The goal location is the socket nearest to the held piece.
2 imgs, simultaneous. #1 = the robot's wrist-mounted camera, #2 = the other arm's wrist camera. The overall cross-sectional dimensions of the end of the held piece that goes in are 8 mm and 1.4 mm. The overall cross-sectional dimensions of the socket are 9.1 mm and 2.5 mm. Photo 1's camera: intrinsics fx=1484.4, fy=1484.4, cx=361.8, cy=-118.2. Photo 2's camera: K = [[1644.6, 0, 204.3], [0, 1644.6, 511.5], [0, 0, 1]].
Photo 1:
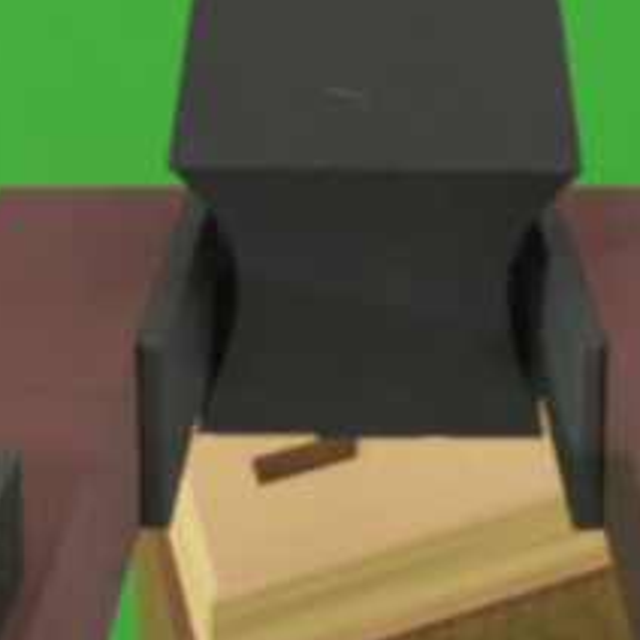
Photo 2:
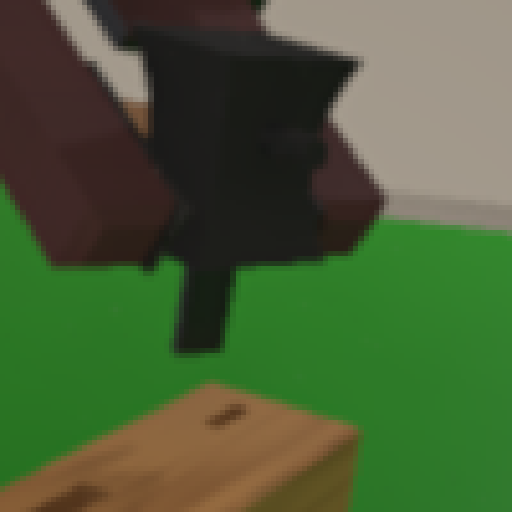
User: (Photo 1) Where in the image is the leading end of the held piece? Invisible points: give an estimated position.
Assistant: (369, 431)
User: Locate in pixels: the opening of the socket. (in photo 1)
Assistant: (309, 456)
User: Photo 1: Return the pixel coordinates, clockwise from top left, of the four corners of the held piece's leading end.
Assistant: (315, 422), (422, 423), (423, 440), (314, 439)
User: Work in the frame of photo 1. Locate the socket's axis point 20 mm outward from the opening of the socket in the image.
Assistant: (321, 304)
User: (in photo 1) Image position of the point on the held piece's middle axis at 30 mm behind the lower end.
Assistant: (373, 160)
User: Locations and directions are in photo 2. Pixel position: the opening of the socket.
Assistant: (226, 416)
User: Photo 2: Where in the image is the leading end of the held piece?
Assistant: (196, 353)
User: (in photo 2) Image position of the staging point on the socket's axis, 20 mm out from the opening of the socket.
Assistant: (245, 272)
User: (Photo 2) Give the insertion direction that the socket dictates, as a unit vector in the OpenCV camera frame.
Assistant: [-0.11, 0.90, 0.42]
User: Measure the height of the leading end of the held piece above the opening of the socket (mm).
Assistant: 8.6 mm
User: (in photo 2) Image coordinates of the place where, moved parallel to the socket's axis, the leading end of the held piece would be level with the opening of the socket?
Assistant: (189, 414)
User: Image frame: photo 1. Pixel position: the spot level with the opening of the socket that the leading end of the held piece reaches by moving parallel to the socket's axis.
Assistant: (361, 492)
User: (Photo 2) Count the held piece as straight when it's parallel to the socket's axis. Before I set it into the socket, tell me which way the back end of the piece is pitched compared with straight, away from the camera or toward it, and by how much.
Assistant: Away from the camera by 2°
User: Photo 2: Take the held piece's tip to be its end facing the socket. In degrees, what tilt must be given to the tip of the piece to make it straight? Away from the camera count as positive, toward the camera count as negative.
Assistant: +2°
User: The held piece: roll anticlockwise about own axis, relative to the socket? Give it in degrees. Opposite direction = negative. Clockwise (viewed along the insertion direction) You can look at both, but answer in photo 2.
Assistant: -20
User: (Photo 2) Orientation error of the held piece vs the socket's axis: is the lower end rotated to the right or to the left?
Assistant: left
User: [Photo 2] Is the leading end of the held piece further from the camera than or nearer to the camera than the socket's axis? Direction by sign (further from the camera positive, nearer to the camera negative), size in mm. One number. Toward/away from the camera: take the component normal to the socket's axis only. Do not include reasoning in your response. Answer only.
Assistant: -0.8
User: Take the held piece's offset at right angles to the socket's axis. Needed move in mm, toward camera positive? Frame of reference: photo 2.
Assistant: -0.8 mm
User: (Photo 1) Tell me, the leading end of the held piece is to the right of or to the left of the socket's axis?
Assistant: right
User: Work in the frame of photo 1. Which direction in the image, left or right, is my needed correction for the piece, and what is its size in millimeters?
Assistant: Left, 4.3 mm
